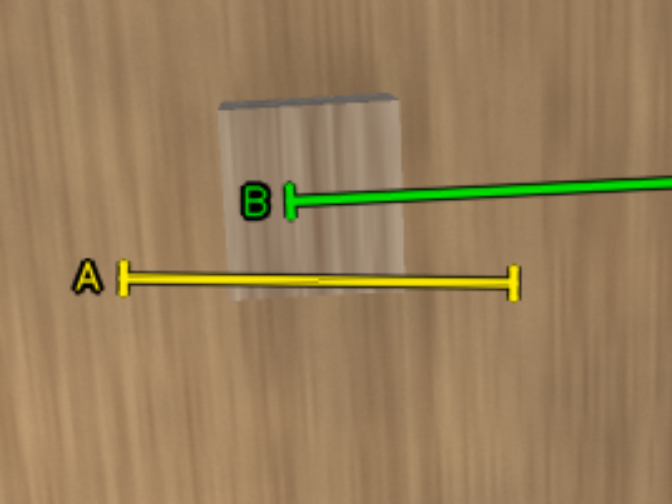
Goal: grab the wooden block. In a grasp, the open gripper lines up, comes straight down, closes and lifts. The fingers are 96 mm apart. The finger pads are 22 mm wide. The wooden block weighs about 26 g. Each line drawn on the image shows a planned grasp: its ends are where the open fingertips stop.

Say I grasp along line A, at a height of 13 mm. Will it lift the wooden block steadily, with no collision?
Yes
